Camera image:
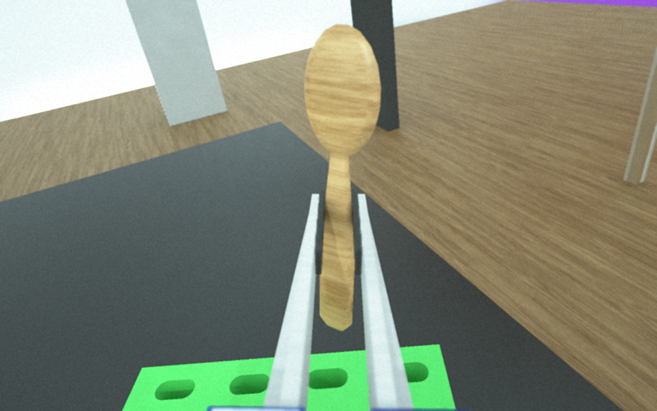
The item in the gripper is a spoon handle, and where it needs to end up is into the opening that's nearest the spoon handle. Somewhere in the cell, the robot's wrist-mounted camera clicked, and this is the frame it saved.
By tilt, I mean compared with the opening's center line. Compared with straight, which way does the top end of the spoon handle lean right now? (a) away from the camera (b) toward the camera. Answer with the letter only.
a

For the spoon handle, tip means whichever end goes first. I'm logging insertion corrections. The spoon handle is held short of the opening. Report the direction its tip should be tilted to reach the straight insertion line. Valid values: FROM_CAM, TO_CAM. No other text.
FROM_CAM

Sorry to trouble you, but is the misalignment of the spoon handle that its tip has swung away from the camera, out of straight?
No

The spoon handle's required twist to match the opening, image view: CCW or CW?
CCW

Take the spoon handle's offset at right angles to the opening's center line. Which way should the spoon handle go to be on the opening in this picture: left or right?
left

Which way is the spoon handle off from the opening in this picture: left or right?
right

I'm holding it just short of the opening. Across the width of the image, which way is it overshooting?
To the right.

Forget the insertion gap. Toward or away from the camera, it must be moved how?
Toward the camera

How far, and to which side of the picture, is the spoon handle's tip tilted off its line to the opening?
9° to the left

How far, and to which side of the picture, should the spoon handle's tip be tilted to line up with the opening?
9° to the right

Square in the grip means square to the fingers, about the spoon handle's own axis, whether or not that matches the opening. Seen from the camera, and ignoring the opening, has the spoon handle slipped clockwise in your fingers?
Yes

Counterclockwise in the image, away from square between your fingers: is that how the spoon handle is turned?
No

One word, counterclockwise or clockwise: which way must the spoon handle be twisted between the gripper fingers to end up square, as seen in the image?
counterclockwise
